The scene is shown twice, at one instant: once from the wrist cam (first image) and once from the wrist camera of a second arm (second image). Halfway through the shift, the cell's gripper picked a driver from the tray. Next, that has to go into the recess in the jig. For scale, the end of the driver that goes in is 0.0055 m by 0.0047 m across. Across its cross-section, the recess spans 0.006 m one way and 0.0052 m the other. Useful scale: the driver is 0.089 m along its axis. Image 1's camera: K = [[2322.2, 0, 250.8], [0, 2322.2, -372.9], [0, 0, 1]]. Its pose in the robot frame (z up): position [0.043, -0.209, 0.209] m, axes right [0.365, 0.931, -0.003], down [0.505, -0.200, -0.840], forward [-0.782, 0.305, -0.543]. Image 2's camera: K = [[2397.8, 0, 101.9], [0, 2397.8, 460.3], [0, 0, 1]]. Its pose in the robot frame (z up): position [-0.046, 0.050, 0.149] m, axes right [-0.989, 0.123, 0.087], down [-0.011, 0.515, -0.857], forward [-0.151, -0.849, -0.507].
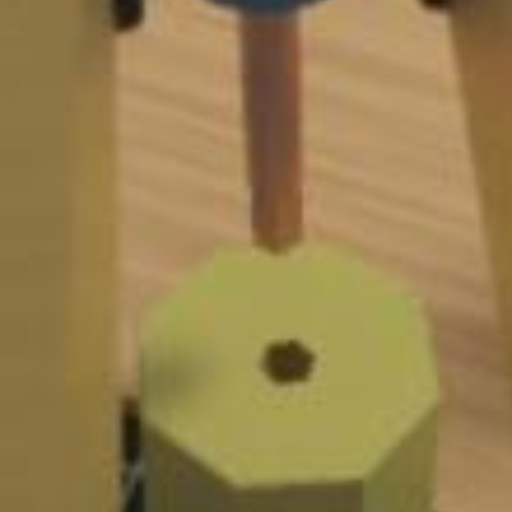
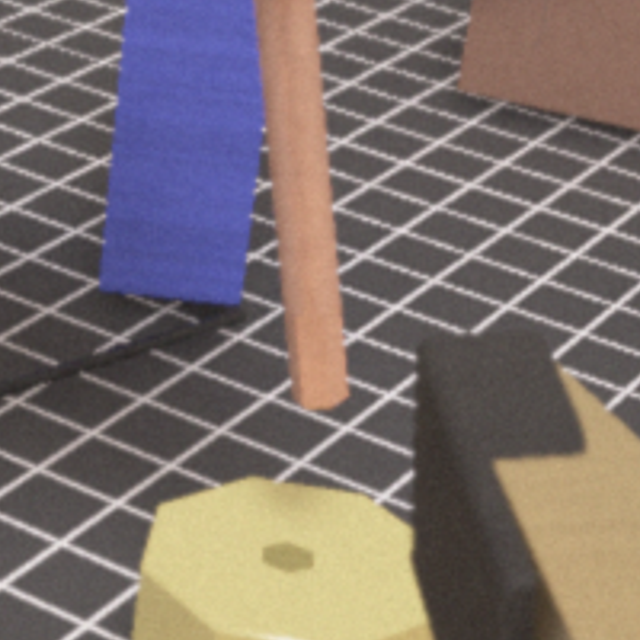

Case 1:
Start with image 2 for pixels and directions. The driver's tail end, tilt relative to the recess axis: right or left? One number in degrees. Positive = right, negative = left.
-13
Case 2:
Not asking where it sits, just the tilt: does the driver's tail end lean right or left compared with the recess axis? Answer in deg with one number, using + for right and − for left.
-13
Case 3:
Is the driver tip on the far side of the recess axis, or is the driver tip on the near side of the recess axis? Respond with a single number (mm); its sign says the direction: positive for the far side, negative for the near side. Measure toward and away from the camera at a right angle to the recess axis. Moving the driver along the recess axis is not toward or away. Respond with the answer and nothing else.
+1.0
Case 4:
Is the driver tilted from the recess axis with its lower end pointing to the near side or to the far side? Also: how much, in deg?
3 degrees to the near side
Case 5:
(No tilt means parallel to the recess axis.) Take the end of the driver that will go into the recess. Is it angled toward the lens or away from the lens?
Toward the lens
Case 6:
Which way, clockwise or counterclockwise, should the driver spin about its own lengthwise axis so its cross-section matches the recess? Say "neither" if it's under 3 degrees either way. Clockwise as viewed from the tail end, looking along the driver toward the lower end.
clockwise
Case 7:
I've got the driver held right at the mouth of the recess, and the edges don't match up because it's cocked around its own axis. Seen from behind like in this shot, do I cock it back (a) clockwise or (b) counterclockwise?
a
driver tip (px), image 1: [277, 232]
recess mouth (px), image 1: [287, 362]
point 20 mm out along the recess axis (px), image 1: [288, 223]
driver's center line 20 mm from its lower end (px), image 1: [272, 119]
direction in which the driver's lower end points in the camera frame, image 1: [0.03, 0.70, 0.72]
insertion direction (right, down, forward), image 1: [0.00, 0.84, 0.54]
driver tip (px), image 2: [320, 399]
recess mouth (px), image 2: [288, 557]
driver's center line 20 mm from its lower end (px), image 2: [302, 207]
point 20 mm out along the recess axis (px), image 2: [314, 384]
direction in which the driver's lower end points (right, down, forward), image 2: [0.12, 0.89, 0.44]
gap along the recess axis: 17.9 mm
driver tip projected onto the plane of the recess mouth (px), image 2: [297, 553]
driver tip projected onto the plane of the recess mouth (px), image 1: [276, 356]
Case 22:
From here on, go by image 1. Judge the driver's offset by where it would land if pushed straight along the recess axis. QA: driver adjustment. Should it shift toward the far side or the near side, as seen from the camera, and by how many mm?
Near side, 0.7 mm
